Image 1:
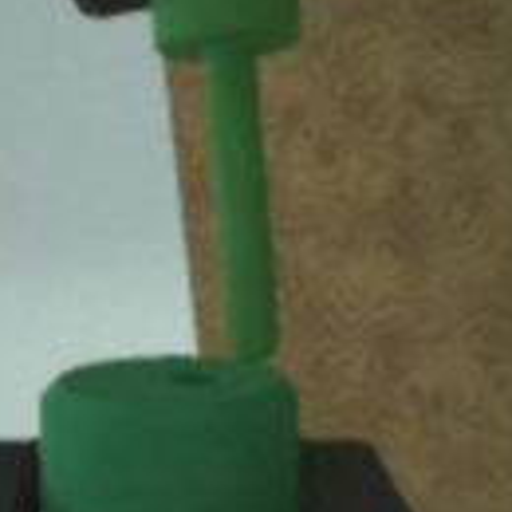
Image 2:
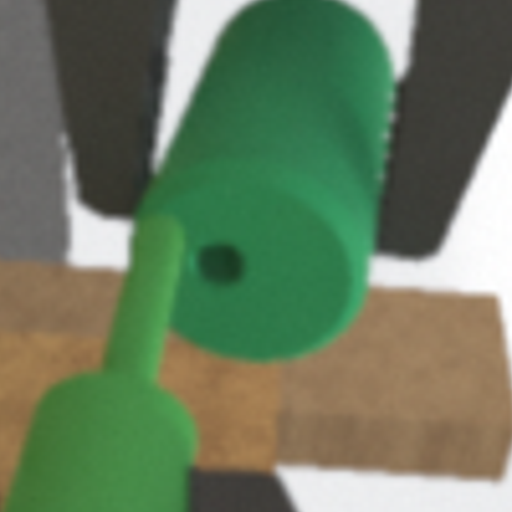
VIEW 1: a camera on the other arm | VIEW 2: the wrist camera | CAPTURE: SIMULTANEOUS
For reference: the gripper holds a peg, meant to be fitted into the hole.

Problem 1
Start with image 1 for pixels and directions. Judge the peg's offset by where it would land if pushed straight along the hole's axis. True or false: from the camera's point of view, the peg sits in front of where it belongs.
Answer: True

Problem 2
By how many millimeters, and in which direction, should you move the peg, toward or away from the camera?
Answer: 6.7 mm away from the camera

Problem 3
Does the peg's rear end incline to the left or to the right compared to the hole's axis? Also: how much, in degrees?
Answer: Left, 4.7°

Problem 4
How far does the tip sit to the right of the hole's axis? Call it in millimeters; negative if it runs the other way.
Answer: 6.2

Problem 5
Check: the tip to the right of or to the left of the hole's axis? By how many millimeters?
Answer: Right, 6.2 mm

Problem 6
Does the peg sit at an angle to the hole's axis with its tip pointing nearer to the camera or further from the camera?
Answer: Nearer
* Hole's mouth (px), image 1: [198, 377]
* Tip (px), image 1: [254, 362]
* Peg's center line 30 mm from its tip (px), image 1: [231, 76]
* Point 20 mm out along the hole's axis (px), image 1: [197, 200]
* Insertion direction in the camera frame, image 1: [0.00, 0.99, 0.10]
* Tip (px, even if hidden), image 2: [163, 224]
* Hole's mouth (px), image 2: [218, 265]
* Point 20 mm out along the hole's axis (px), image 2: [184, 370]
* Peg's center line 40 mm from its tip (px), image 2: [101, 488]
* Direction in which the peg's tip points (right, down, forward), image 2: [0.11, -0.56, 0.82]
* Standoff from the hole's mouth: 3.0 mm
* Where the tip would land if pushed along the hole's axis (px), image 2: [168, 211]
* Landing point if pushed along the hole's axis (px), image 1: [254, 391]

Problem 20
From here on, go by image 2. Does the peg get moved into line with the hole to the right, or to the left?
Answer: right

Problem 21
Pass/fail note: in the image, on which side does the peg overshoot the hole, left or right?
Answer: Left
